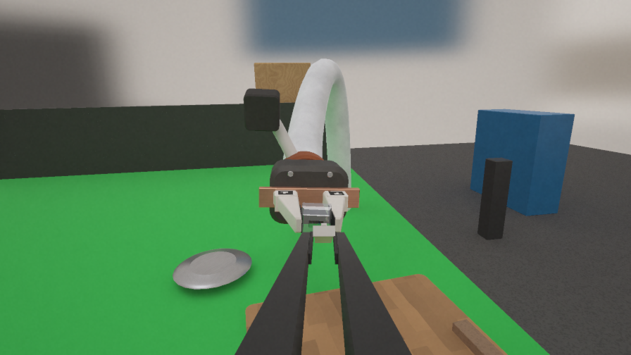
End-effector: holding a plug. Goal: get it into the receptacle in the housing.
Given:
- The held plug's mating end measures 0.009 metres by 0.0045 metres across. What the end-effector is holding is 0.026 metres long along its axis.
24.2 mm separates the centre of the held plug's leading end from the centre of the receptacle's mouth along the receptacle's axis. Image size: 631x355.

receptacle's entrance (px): [315, 224]
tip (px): [323, 238]
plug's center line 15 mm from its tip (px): [323, 234]
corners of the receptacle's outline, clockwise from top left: [308, 220], [323, 221], [323, 228], [308, 227]
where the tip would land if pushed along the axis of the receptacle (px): [323, 223]
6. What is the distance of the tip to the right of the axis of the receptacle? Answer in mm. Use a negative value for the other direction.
4.4
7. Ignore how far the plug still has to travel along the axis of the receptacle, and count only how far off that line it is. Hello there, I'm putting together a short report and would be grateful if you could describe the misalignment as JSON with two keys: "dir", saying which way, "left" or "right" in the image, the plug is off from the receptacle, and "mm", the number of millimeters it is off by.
{"dir": "right", "mm": 4.4}
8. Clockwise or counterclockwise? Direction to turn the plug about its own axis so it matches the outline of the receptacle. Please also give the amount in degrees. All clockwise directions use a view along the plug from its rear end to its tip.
clockwise, 2 deg
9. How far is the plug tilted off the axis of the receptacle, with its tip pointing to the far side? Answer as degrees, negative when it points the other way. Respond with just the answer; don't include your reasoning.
30
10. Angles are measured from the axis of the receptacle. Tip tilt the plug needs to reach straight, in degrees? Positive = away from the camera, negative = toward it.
-30°
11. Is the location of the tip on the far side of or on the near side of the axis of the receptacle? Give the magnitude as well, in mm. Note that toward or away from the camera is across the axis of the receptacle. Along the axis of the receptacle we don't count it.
near side, 0.5 mm
